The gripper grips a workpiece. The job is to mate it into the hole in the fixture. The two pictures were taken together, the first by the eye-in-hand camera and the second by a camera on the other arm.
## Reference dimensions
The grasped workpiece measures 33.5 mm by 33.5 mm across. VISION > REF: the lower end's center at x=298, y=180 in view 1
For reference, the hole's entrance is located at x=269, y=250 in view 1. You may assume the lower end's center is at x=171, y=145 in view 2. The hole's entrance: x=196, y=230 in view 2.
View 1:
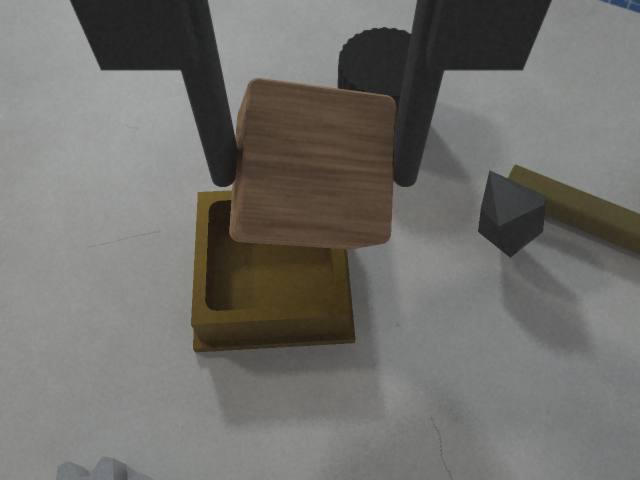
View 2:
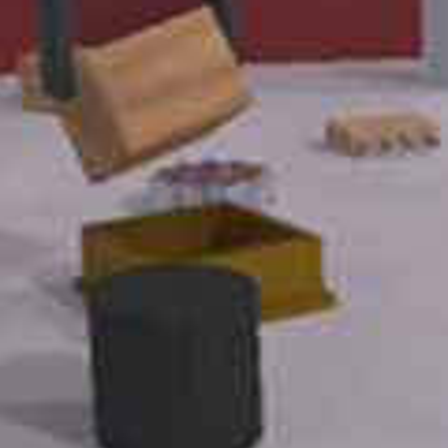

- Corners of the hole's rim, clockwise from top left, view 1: x=209, y=201, x=327, y=195, x=336, y=304, x=204, y=311
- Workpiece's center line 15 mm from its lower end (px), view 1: x=312, y=169
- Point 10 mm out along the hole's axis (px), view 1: x=266, y=232
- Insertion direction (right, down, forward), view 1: [0.00, 0.49, 0.87]
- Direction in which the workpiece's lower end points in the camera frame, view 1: [-0.24, 0.07, 0.97]
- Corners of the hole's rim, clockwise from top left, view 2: x=98, y=226, x=222, y=203, x=300, y=235, x=166, y=262
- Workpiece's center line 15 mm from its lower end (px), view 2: x=143, y=87
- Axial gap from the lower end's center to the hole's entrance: 23 mm
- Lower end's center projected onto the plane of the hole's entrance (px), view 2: x=176, y=244
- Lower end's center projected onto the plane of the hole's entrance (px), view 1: x=301, y=226
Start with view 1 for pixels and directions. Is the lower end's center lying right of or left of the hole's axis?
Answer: Right
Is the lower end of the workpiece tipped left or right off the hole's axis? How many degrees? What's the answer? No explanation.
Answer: 11° left
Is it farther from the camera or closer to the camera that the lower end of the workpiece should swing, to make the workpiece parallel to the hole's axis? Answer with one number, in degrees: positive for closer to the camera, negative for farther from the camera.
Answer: 27
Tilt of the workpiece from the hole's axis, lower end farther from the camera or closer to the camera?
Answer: Farther
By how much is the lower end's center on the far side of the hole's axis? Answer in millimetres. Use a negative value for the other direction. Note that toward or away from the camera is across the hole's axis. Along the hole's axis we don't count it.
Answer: 7
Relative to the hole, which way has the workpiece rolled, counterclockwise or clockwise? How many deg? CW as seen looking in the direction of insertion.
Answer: 3° clockwise
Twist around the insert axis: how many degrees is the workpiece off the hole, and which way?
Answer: 3°, clockwise
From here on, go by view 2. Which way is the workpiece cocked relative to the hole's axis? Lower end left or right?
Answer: Right
